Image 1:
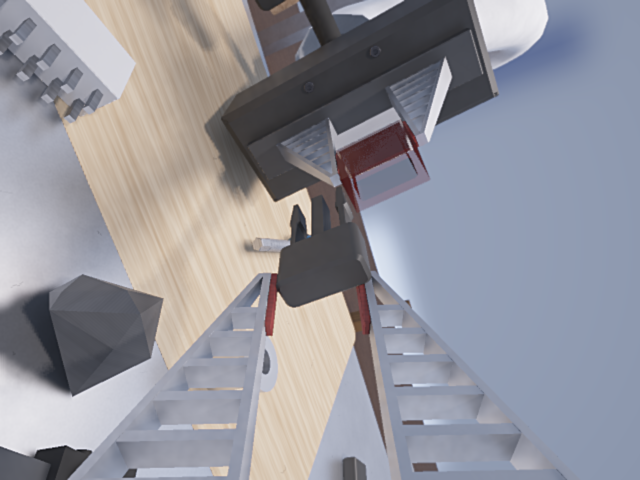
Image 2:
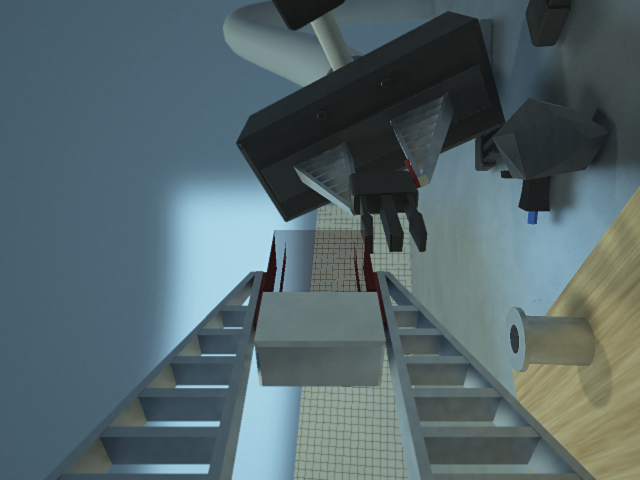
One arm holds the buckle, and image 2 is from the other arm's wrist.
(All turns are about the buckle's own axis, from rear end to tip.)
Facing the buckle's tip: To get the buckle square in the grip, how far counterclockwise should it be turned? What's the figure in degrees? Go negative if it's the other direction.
24
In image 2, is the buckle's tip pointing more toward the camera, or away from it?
toward
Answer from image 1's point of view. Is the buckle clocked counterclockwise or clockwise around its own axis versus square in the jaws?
counterclockwise
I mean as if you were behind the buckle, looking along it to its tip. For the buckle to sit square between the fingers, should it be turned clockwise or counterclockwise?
clockwise
